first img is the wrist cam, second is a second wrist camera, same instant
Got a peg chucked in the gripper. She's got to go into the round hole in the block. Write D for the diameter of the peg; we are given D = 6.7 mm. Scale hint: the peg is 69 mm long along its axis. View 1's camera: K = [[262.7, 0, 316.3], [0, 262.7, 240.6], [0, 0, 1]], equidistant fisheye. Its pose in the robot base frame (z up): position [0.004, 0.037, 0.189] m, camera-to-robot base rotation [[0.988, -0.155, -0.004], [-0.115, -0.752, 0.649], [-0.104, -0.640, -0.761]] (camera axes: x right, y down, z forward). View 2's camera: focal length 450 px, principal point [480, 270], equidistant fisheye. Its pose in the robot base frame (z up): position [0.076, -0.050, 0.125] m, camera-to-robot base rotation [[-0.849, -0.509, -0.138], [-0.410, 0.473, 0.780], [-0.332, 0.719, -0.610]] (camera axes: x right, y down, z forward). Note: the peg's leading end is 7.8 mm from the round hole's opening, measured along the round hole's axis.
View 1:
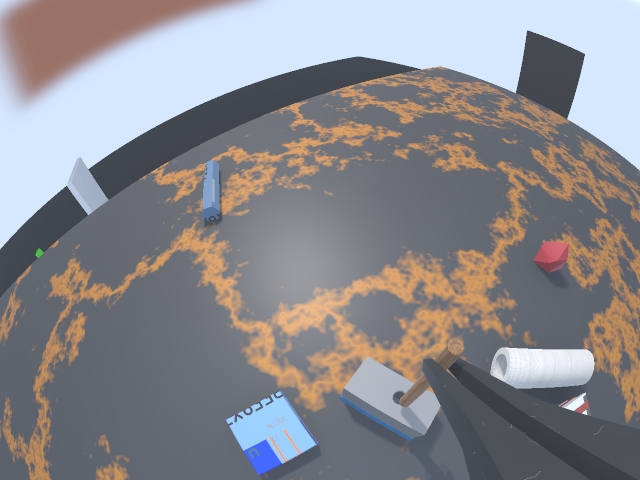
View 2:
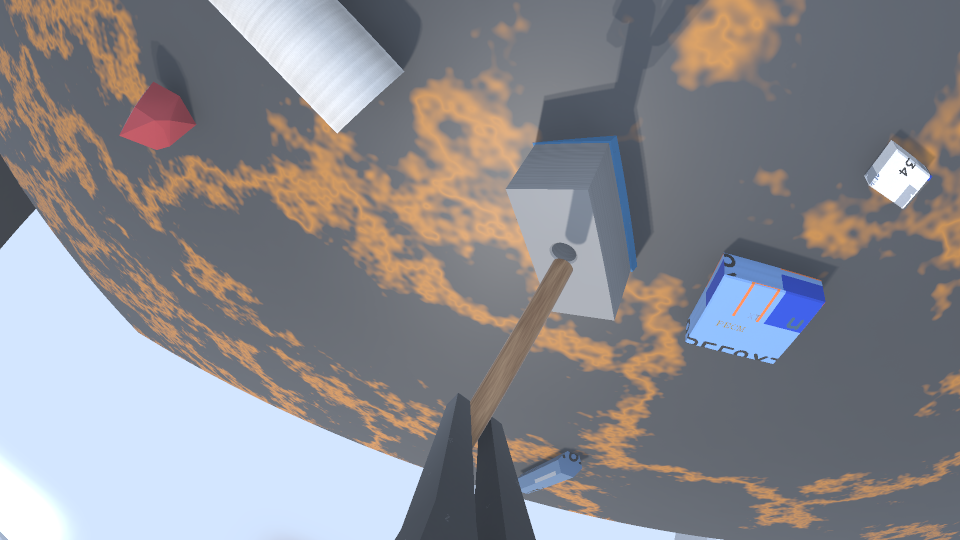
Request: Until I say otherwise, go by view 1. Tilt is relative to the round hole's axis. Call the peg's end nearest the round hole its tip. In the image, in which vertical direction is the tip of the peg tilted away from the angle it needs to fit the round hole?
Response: Down
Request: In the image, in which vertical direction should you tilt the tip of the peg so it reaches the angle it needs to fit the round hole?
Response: Up
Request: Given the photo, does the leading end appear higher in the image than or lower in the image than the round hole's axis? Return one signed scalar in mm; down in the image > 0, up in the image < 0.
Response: 4.4
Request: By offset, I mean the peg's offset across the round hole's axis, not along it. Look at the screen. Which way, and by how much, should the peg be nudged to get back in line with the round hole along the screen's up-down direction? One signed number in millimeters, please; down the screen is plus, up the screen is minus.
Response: -4.4 mm
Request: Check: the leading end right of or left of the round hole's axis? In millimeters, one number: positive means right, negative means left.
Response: 0.3
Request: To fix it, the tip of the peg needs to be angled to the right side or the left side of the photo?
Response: It needs to be angled to the right side.
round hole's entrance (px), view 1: [400, 397]
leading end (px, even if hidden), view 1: [404, 402]
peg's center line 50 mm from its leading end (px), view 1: [437, 368]
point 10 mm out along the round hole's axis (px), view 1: [404, 394]
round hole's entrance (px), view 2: [563, 253]
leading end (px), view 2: [563, 265]
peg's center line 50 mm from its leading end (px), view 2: [481, 408]
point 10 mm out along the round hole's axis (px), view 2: [552, 276]
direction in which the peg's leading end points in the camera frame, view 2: [0.49, -0.72, 0.49]
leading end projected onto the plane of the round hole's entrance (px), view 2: [571, 247]
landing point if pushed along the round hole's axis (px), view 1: [401, 404]
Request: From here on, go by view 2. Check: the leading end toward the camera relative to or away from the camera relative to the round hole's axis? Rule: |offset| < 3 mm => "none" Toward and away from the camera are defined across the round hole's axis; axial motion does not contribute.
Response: toward
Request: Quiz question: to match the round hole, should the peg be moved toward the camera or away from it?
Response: Away from it
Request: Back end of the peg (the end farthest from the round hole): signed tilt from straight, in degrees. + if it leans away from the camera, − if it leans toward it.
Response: 4°
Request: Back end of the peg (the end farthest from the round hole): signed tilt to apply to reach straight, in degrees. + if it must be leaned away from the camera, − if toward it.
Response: -4°
